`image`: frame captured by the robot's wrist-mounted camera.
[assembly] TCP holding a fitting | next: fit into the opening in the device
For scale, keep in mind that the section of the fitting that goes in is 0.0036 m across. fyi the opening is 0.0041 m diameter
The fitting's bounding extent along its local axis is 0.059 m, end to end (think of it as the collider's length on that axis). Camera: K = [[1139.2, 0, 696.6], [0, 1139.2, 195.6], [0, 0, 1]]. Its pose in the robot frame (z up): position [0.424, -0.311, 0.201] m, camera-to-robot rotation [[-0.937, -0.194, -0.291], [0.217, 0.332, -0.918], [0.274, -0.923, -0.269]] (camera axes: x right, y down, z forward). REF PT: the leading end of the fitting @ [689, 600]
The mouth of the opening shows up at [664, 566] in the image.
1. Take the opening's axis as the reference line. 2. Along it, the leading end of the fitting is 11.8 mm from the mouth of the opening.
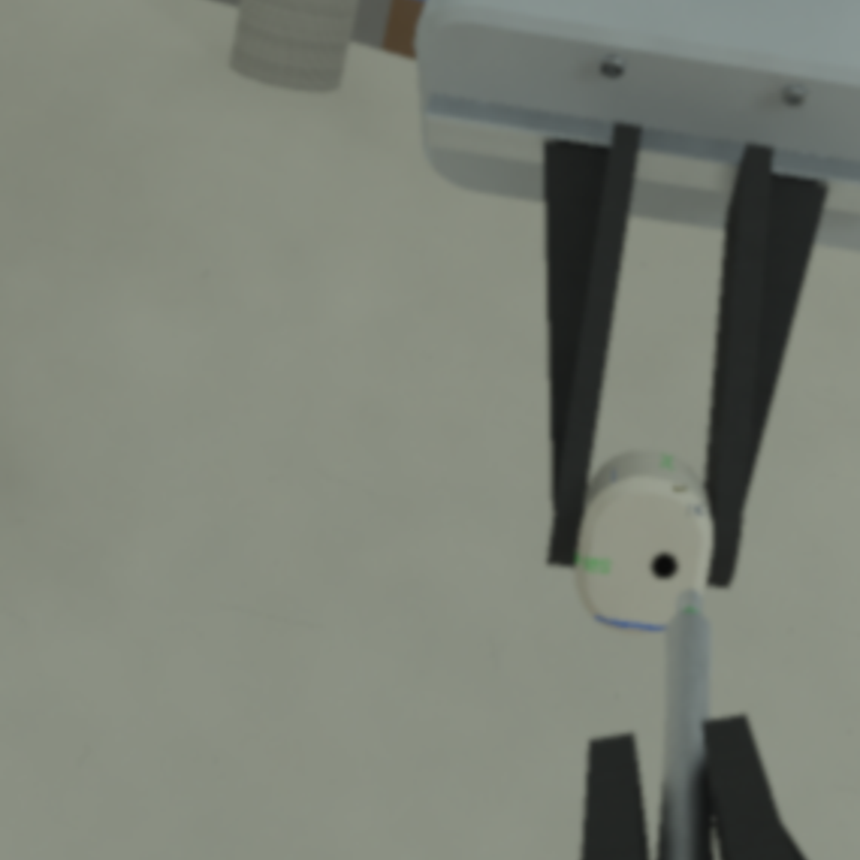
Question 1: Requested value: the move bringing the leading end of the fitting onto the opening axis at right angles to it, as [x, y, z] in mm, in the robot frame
[3.1, -0.6, -0.5]

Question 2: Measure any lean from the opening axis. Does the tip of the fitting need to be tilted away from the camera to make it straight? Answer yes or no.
yes

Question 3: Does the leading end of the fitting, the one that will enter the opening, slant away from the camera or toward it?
toward

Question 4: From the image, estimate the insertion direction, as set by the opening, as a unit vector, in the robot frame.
[-0.23, -0.94, -0.23]

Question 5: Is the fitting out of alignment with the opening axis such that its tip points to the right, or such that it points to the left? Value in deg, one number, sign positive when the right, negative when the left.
4

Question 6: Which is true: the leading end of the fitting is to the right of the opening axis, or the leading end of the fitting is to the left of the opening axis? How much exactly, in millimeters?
Right, 3.1 mm

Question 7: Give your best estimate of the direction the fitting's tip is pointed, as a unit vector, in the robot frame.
[-0.26, -0.95, -0.14]

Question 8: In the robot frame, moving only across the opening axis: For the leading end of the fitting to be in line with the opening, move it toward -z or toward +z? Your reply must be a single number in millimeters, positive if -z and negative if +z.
0.5

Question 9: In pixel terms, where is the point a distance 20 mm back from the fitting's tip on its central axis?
[688, 683]

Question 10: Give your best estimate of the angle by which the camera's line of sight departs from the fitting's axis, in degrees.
27 degrees

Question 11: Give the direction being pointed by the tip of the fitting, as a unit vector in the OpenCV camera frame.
[0.00, -0.14, 0.99]

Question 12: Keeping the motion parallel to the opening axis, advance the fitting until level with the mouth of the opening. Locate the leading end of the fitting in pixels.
[685, 568]

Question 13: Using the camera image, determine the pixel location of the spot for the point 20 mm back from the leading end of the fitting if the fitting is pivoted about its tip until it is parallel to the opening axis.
[697, 669]
